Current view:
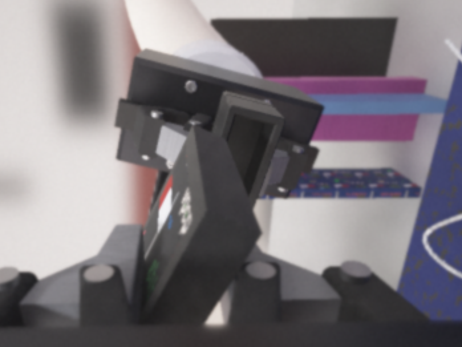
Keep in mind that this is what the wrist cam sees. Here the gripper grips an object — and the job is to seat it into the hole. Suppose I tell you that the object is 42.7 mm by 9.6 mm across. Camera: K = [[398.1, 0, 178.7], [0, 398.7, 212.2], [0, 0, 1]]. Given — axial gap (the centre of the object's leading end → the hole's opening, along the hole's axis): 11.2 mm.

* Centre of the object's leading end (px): x=175, y=198
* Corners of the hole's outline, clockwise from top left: x=235, y=116, x=274, y=126, x=229, y=253, x=195, y=246
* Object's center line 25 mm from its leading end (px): x=175, y=243
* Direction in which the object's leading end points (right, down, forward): [-0.01, -0.45, 0.89]
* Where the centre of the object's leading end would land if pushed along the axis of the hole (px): x=176, y=183
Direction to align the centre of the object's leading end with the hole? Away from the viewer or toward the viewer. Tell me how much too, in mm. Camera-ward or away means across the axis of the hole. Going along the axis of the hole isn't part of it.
4 mm away
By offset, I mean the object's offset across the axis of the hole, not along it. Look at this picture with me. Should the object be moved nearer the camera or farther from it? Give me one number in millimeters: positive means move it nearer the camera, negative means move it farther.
-4 mm
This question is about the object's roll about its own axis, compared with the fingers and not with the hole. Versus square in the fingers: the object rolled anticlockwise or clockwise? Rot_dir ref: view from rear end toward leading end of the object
Clockwise
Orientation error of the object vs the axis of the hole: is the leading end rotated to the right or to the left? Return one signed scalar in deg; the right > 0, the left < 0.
-2
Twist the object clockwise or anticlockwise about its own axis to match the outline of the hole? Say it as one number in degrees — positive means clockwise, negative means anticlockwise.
-11
